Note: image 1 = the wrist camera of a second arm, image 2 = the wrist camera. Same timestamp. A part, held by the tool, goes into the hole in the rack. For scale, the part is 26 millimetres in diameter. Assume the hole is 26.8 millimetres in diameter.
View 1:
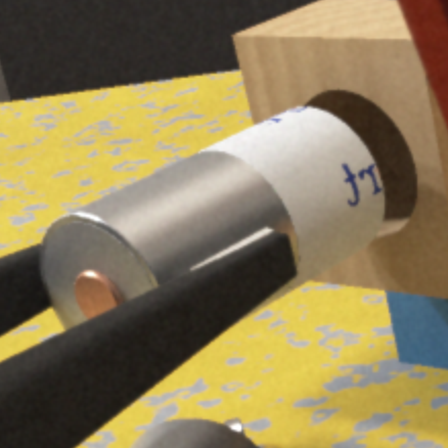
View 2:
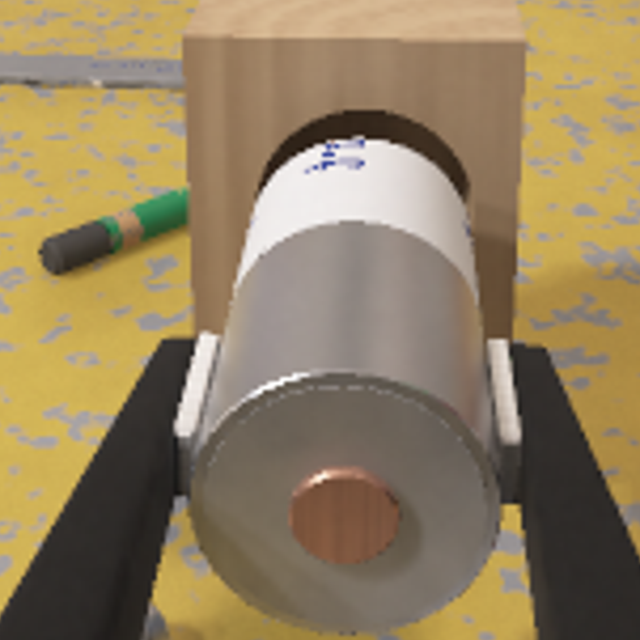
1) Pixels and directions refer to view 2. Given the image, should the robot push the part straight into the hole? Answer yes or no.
Yes. It's lined up and straight, so guide it straight in.
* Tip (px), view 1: (324, 181)
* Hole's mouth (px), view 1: (354, 165)
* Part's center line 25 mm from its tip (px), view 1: (221, 235)
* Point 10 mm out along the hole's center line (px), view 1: (317, 185)
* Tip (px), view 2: (360, 240)
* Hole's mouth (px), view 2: (364, 211)
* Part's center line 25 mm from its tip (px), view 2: (353, 351)
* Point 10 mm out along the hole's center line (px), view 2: (362, 247)
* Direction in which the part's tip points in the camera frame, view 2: [0.04, -0.32, 0.95]
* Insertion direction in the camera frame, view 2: [0.04, -0.32, 0.95]
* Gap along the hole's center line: 7.8 mm
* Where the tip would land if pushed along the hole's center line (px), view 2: (361, 211)
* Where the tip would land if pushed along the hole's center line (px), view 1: (353, 165)

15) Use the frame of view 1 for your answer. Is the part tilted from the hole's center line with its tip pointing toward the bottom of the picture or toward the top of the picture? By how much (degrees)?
0.0 degrees
